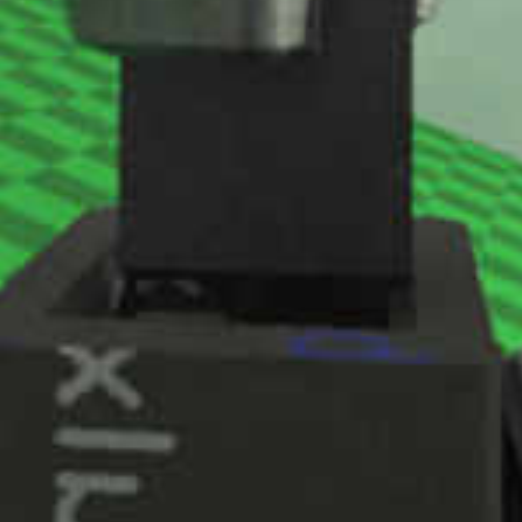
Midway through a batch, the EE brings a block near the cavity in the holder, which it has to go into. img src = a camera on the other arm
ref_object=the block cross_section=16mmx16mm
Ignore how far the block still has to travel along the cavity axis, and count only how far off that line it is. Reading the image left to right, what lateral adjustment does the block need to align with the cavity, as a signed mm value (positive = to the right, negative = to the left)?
-1.7 mm
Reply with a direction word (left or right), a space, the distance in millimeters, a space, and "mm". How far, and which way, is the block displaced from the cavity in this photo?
right 1.7 mm
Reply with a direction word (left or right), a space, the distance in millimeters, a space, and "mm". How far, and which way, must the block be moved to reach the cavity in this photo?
left 1.7 mm
